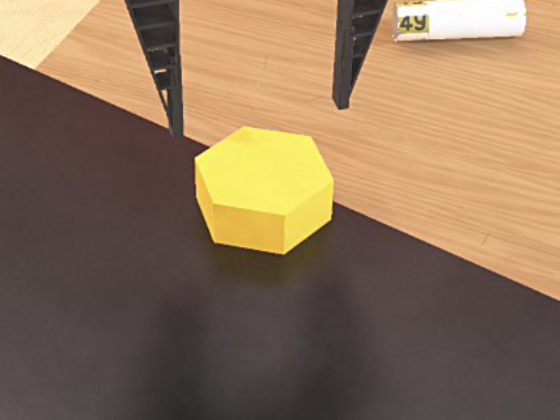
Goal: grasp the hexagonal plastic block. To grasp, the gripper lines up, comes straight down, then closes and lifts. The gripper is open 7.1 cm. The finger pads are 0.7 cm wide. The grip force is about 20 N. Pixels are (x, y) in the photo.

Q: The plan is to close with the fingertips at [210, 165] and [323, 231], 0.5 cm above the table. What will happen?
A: It's held firmly, and lifts cleanly.
